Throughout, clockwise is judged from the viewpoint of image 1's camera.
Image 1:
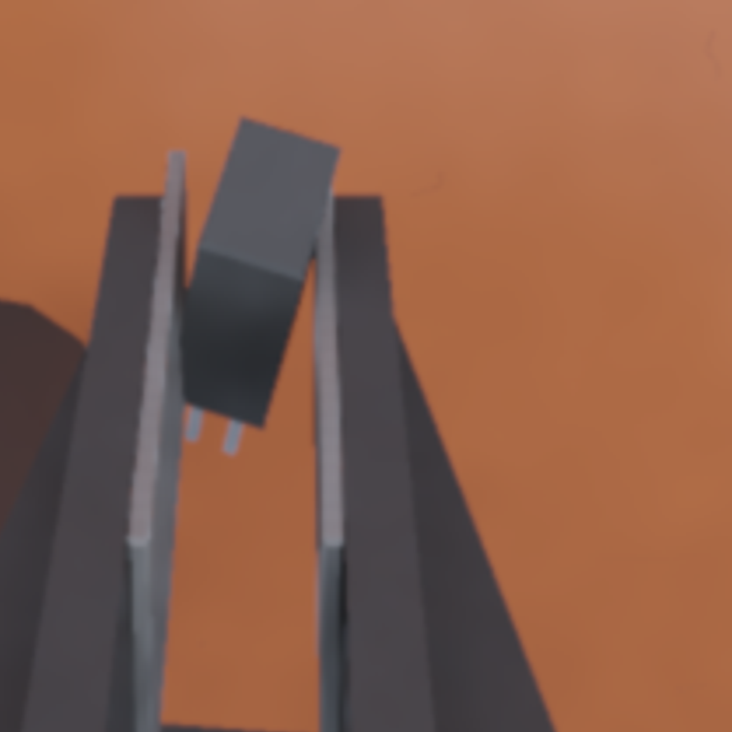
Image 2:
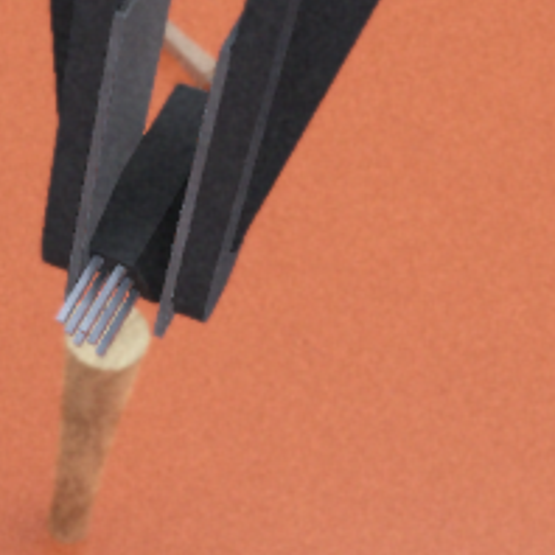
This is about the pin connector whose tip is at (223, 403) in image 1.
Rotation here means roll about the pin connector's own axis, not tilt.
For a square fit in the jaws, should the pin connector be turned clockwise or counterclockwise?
counterclockwise

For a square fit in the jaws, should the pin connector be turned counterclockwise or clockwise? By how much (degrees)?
15 degrees counterclockwise
